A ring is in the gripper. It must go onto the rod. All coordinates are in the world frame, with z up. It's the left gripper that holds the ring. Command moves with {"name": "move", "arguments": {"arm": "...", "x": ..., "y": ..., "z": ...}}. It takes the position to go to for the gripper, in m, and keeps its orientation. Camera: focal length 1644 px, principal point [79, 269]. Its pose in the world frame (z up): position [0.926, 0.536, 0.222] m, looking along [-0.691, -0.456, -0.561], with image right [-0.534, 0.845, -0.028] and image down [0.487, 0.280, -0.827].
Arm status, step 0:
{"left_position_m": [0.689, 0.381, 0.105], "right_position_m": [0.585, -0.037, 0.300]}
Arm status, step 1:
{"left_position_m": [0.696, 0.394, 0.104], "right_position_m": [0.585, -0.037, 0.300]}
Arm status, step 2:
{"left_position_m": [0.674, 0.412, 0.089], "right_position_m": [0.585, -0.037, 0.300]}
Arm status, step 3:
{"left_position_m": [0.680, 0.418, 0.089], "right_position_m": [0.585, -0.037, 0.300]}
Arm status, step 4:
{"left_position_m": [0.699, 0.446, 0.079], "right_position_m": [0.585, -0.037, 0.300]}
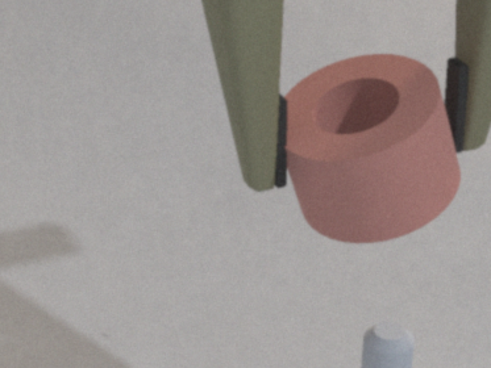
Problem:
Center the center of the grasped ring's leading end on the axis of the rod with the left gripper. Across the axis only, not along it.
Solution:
{"name": "move", "arguments": {"arm": "left", "x": 0.697, "y": 0.450, "z": 0.079}}
